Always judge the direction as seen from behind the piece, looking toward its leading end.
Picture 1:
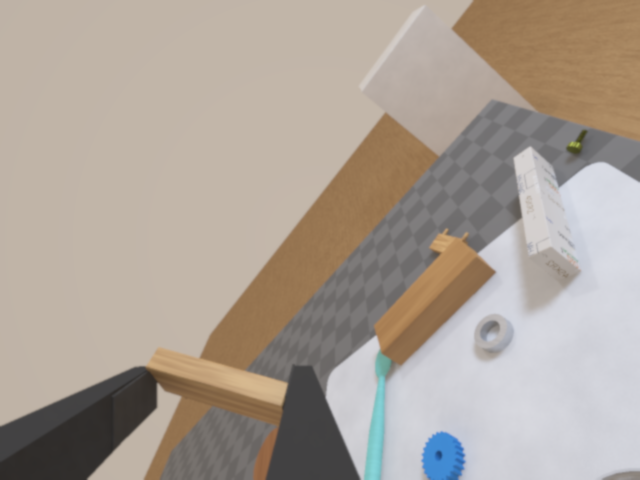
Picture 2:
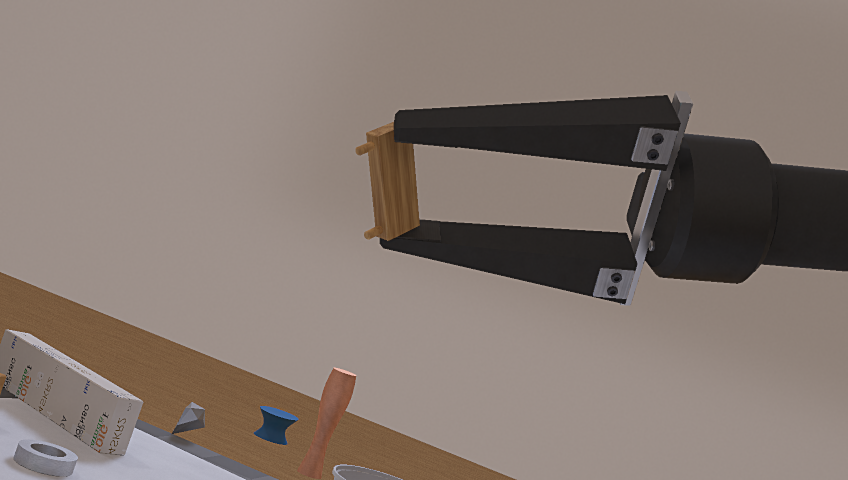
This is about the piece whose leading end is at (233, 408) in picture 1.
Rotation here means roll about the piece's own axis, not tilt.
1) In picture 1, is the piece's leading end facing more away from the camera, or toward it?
away

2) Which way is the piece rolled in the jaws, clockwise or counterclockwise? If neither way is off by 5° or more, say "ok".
clockwise
